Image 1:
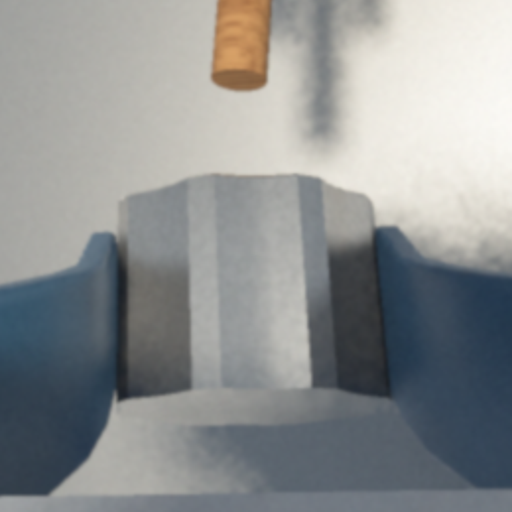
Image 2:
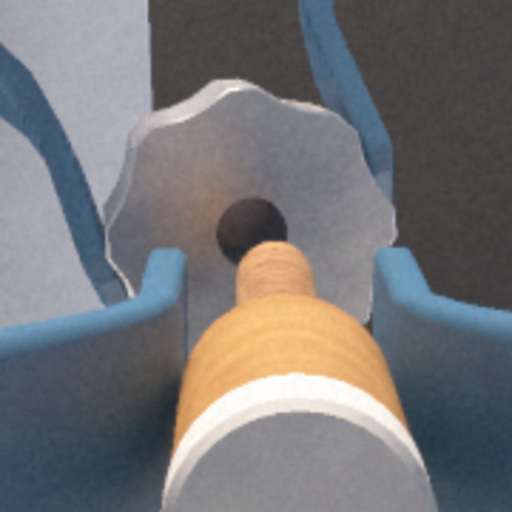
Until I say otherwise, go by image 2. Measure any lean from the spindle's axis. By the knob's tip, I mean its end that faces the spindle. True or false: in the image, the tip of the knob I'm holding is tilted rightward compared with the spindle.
True
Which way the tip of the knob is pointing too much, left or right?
It points too much to the right.
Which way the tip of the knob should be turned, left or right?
It should be turned to the left.
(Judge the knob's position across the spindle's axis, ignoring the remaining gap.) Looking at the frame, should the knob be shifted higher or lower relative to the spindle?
Lower
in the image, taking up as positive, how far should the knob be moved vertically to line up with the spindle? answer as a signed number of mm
-1.1 mm
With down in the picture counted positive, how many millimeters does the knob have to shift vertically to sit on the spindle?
1.1 mm
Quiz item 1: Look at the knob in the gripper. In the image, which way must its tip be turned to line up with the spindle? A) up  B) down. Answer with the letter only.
B
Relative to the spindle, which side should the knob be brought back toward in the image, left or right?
Right
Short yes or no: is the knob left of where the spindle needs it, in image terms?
Yes
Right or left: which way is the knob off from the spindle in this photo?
It's off to the left.
